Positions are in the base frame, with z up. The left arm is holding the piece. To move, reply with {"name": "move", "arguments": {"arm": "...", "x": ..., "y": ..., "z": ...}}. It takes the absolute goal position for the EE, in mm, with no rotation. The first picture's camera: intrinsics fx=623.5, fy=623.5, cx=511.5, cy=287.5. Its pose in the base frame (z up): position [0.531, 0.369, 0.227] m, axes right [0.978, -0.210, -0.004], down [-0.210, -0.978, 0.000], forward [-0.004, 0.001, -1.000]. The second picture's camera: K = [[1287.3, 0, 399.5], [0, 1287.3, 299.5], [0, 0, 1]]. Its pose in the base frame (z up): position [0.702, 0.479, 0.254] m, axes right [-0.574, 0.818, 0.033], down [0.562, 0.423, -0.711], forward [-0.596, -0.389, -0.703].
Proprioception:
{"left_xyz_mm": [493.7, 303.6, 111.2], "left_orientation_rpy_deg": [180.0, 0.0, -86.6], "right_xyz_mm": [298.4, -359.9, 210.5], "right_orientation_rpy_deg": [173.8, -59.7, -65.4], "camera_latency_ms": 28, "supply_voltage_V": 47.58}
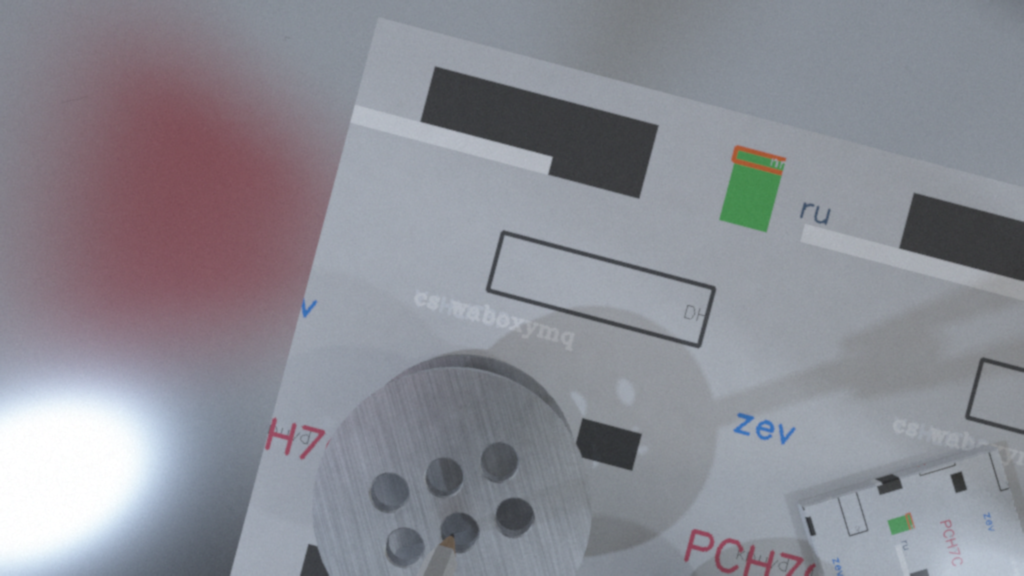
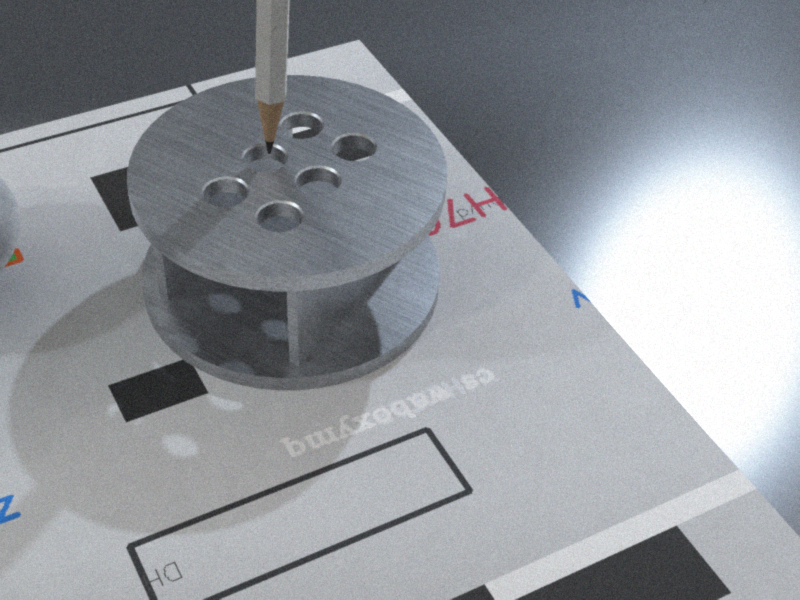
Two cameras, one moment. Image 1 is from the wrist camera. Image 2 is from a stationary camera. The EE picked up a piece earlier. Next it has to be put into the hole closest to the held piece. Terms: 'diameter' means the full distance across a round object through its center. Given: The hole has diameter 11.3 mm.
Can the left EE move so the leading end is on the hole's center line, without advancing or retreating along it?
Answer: {"name": "move", "arguments": {"arm": "left", "x": 495.7, "y": 303.6, "z": 111.2}}
